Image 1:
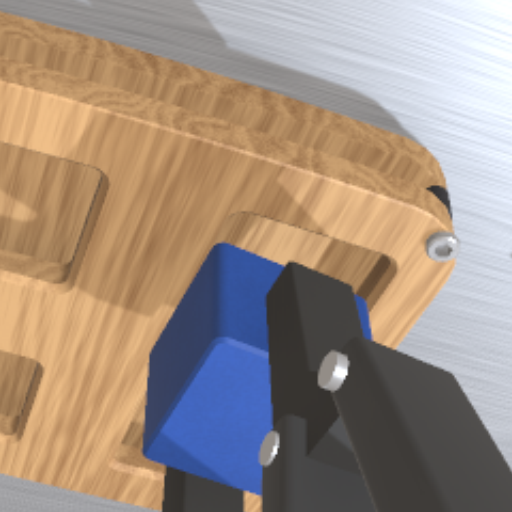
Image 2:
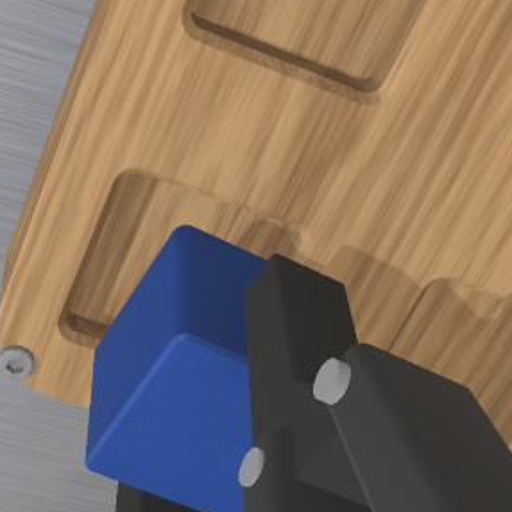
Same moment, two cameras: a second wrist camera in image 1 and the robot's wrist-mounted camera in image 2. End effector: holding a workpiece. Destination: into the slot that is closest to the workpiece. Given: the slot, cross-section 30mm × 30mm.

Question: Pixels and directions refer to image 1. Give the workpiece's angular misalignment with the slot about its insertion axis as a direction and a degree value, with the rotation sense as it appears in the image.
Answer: clockwise 6 deg

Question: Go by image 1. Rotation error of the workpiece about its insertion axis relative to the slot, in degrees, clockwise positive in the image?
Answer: +6

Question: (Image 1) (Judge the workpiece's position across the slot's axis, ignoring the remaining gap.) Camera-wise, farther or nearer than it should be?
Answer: Nearer

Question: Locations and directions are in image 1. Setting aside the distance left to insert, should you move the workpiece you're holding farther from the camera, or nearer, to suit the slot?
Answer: Farther

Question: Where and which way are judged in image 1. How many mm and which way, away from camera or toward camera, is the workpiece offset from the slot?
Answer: 2 mm toward the camera.

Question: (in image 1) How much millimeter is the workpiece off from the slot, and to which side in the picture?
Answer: 5 mm to the left

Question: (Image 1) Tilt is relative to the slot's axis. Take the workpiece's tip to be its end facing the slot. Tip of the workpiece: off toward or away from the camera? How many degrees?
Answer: Away, 8°

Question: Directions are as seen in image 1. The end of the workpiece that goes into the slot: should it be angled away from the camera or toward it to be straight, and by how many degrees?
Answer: Toward the camera, 8°

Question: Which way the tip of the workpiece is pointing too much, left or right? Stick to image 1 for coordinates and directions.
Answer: It points too much to the left.

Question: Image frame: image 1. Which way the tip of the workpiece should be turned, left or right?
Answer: It should be turned to the right.
